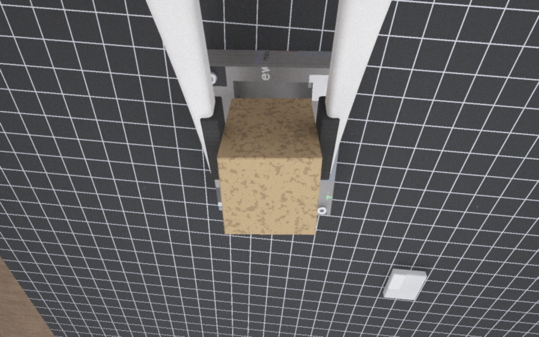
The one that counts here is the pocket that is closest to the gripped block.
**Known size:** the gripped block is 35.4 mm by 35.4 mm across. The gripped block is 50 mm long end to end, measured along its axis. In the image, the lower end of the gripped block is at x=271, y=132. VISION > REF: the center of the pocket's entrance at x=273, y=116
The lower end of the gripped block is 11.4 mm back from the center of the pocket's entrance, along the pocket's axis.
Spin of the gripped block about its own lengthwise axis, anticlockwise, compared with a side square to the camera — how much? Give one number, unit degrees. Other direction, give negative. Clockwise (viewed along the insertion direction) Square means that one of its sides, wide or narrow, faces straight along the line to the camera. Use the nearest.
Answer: 1
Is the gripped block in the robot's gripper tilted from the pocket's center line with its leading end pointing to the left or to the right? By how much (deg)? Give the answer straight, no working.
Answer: 3° left
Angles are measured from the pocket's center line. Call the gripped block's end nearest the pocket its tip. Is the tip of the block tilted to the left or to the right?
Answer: The tip is tilted to the left.
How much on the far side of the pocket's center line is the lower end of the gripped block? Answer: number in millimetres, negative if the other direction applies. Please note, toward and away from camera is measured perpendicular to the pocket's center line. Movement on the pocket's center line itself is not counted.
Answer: 2.1
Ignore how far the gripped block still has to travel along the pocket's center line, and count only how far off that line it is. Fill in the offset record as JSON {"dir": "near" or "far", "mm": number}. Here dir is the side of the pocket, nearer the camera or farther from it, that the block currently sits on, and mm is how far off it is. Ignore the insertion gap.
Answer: {"dir": "far", "mm": 2.1}
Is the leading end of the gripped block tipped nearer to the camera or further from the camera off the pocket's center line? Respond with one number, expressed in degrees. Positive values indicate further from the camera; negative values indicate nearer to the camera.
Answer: 6
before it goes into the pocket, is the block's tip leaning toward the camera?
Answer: no
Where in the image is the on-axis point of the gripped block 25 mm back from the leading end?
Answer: x=270, y=161
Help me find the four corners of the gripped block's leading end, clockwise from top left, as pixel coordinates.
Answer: x=231, y=98, x=310, y=98, x=306, y=163, x=236, y=163
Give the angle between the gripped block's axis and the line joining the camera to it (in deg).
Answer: 28
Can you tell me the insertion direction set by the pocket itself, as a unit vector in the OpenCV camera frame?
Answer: [0.08, -0.63, 0.77]
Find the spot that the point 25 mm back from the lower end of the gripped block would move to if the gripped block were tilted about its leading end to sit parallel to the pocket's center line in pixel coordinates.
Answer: x=266, y=165
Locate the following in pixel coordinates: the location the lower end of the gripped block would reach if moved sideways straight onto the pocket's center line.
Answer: x=271, y=129
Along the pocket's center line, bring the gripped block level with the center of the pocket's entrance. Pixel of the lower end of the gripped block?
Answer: x=273, y=120
